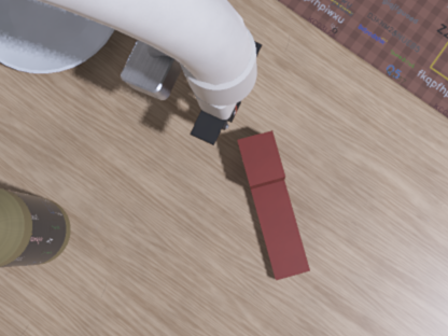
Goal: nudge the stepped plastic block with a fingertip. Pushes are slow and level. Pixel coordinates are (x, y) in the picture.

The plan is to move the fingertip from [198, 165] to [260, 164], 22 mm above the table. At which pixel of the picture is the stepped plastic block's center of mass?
[269, 189]

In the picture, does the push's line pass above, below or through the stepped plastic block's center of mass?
Above it

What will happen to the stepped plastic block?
It slides, and turns clockwise by about 20° (seen from above).
